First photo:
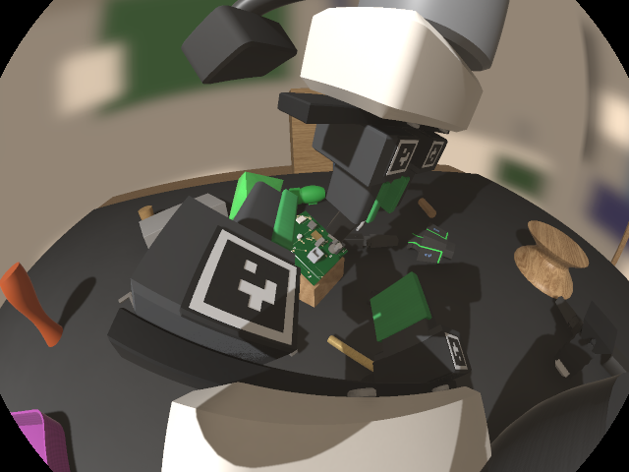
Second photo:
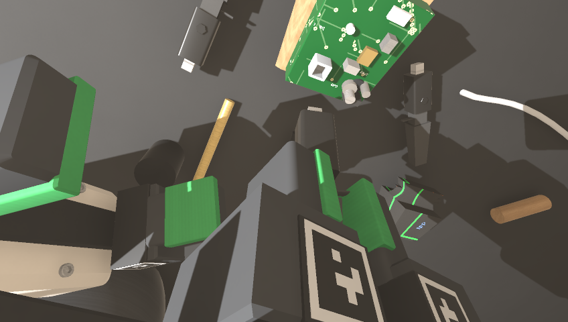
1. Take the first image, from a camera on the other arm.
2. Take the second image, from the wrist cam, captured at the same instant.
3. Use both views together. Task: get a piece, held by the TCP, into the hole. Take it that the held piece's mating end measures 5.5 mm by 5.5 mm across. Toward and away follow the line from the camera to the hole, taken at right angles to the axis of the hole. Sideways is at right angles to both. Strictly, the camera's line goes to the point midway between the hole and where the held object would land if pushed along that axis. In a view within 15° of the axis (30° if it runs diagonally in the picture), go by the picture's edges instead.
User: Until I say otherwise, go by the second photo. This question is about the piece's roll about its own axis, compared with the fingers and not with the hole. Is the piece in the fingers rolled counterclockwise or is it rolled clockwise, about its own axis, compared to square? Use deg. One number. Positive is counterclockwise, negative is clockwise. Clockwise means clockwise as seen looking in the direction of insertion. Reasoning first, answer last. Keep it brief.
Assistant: Across its tip, its midline runs from [306, 111] to [319, 112]
Square in the fingers, that would run from [308, 108] to [318, 114]
So it's rolled about 27° counterclockwise
So: 27

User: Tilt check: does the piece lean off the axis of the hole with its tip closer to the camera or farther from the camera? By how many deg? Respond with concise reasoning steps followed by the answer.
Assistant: If it were straight, the piece would be seen about 43° from end-on
It's seen about 45° from end-on
Its tail end leans 45 - 43 = 2° farther from the camera, so its tip points closer to the camera
So: 2° closer

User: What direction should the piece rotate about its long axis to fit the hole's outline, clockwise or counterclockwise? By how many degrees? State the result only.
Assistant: 12° clockwise

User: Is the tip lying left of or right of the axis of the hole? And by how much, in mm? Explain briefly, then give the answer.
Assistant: Tip at [313, 112], hole at [320, 71]
Gap along the axis ≈ 26.8 mm
Pushed straight in, it lands at [310, 71]
Its miss has a component of 9.3 px left
Scale that way ≈ 2.17 px/mm
Offset = 9.3 / 2.17 = 4.3 mm
So: 4.3 mm left
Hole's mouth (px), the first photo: [317, 252]
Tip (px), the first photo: [332, 236]
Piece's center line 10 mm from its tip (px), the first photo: [339, 227]
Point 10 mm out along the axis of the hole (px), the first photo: [322, 245]
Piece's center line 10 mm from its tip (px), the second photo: [314, 130]
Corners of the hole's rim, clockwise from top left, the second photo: [317, 64], [328, 68], [322, 78], [311, 74]
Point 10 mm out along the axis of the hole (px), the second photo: [321, 85]
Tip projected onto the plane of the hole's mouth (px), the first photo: [315, 256]
